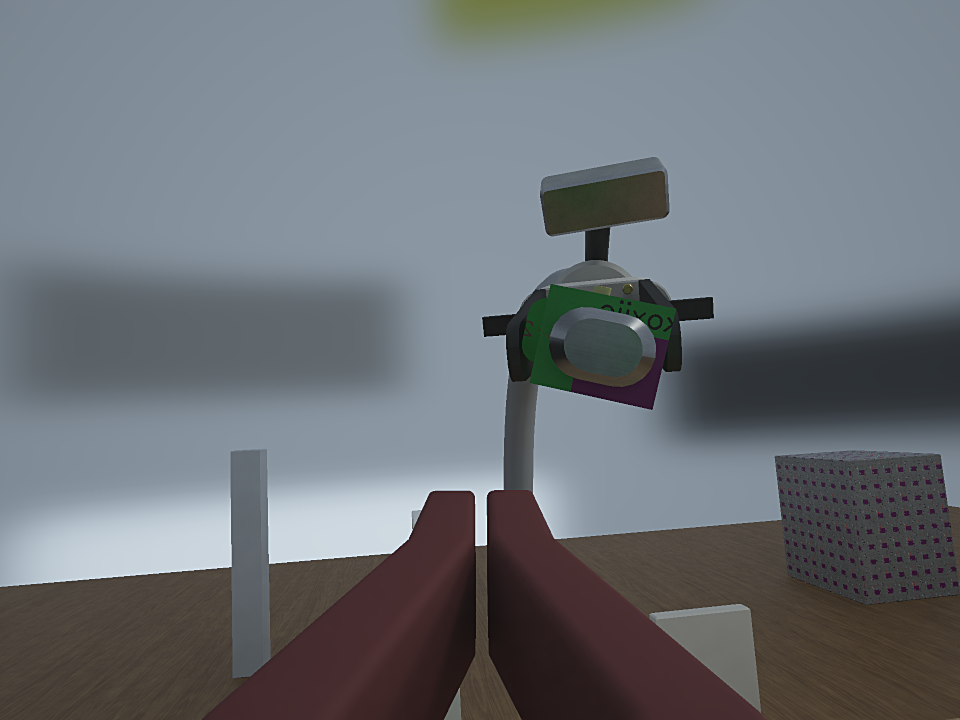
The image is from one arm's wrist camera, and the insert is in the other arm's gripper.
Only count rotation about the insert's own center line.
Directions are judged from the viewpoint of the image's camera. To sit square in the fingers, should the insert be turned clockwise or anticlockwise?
anticlockwise
